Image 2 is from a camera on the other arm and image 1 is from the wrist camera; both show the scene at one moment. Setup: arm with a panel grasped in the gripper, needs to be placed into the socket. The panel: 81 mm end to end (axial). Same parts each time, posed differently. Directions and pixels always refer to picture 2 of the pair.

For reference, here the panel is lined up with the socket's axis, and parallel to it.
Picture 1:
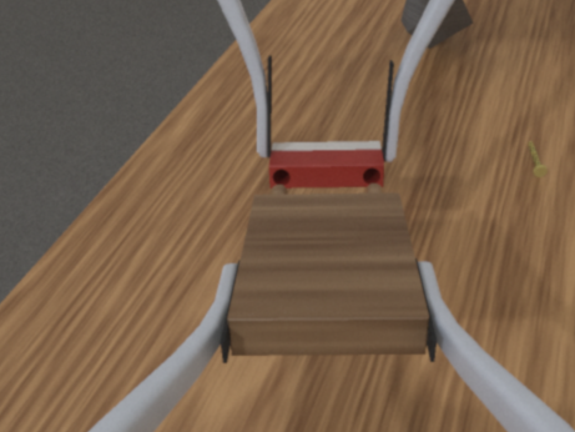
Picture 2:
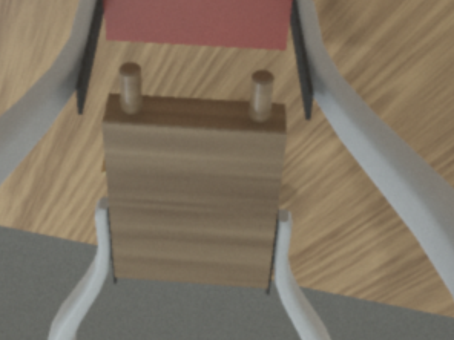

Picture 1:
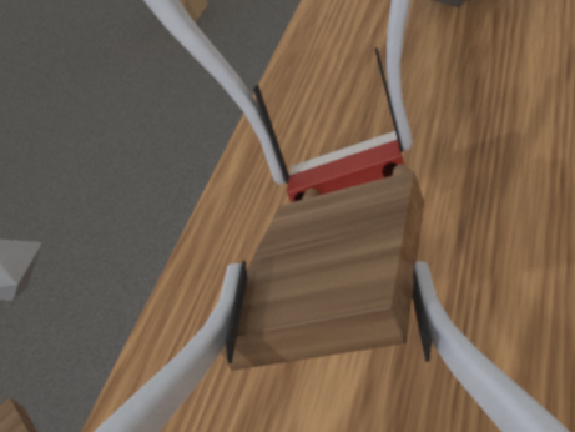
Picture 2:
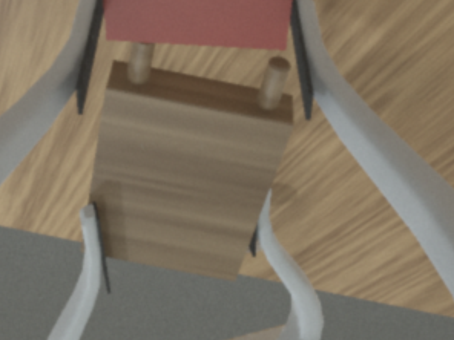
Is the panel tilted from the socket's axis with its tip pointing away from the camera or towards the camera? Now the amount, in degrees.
0 degrees
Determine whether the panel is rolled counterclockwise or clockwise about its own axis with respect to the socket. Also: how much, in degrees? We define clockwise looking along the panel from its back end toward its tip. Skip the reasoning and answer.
1 degree counterclockwise
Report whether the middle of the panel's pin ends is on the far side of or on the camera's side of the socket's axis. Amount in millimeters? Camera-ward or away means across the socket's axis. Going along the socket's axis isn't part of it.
1 mm to the camera's side
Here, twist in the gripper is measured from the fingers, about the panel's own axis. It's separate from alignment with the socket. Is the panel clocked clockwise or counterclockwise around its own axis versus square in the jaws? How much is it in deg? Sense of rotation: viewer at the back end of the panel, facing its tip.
21 degrees counterclockwise
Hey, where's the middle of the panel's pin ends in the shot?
[213, 48]

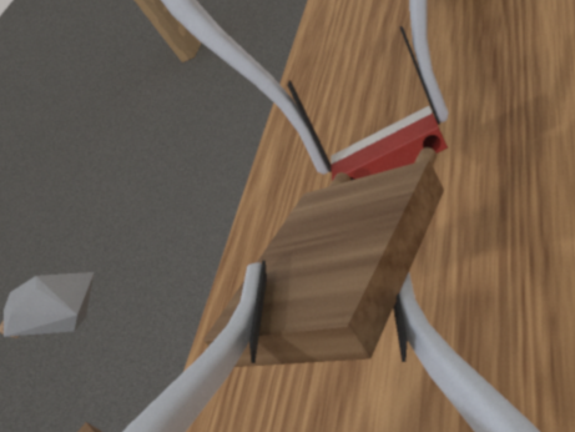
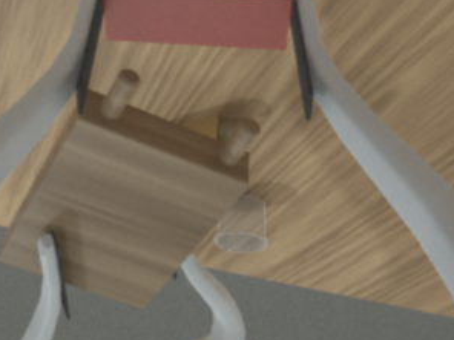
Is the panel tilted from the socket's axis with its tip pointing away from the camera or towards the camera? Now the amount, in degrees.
2 degrees towards
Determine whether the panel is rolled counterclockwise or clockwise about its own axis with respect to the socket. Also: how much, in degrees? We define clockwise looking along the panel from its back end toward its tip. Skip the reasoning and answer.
0 degrees
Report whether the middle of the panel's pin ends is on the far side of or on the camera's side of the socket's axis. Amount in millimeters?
6 mm to the camera's side
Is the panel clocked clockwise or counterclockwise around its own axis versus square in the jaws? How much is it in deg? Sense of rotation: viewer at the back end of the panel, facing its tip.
30 degrees counterclockwise
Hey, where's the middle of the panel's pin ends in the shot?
[192, 101]

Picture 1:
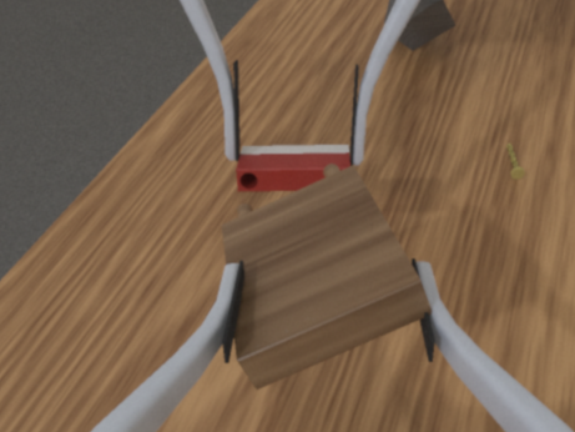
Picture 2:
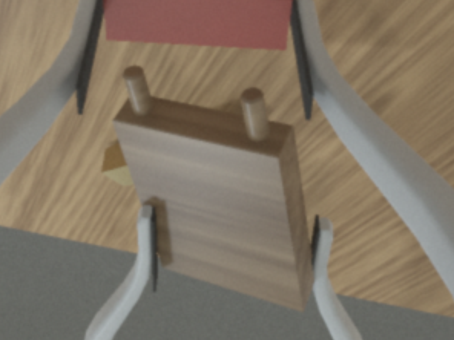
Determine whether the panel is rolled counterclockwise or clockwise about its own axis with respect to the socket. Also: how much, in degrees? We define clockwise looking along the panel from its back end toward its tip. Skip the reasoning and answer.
21 degrees counterclockwise
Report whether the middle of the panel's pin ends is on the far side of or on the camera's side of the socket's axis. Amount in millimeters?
2 mm to the camera's side
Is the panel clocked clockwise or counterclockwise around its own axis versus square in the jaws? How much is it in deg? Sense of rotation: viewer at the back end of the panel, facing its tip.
21 degrees counterclockwise
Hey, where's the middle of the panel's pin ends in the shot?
[189, 81]
